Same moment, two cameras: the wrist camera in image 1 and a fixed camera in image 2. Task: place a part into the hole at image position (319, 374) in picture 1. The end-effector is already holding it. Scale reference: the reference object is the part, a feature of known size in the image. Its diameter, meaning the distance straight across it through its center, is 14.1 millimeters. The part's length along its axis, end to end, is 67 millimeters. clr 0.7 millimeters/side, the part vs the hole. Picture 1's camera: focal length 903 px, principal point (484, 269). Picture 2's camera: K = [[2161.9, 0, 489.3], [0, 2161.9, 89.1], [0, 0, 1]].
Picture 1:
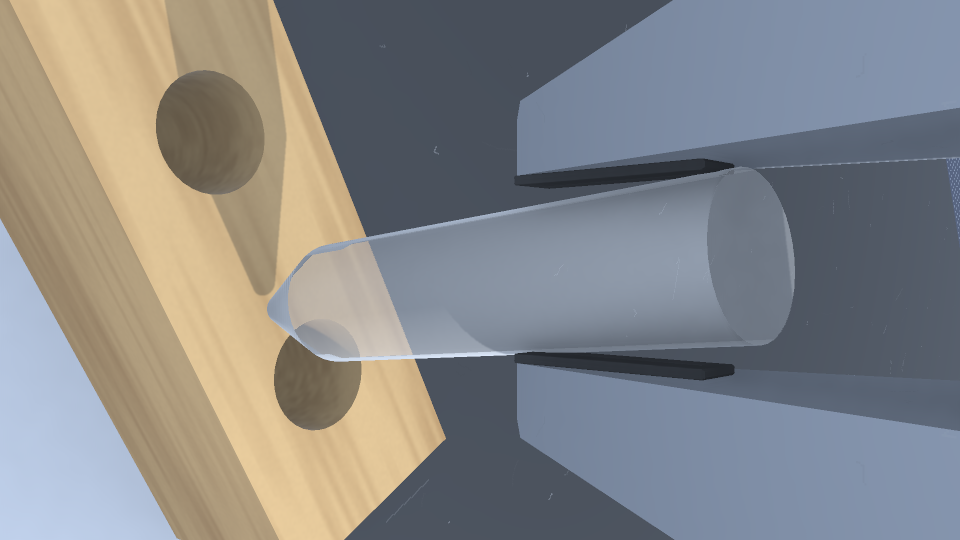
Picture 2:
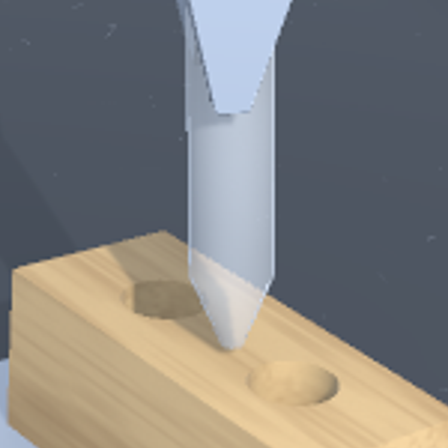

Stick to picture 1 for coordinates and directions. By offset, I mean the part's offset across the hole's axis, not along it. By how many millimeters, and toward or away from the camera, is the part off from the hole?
10 mm toward the camera.
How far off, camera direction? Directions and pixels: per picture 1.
10 mm too close to the camera.
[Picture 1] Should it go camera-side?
No.
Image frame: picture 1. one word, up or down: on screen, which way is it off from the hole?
up
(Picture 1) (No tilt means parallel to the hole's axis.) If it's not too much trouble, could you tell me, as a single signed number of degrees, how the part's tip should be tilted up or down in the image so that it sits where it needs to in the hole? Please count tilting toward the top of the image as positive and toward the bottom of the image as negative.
+4.9°
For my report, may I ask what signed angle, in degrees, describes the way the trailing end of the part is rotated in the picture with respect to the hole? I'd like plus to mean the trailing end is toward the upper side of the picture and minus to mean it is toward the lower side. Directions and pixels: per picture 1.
+4.9°
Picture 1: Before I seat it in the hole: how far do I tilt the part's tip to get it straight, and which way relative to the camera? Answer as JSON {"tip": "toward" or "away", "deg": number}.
{"tip": "toward", "deg": 4.2}
